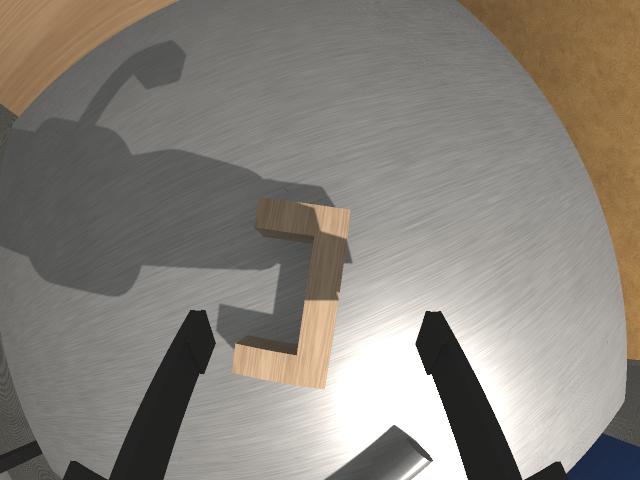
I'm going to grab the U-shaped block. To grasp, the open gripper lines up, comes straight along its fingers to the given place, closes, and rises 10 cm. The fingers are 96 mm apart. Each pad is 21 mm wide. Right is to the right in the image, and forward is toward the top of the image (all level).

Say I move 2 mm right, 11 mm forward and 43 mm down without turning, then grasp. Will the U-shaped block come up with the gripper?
Yes

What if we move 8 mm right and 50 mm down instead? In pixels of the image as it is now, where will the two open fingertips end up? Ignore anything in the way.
(253, 317) and (402, 316)

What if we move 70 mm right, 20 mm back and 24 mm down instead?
(355, 359) and (499, 341)

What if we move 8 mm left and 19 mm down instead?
(210, 321) and (392, 324)

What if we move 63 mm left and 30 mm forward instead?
(114, 259) and (280, 265)

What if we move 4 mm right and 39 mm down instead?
(242, 318) and (401, 318)

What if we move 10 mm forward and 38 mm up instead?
(168, 311) and (462, 312)
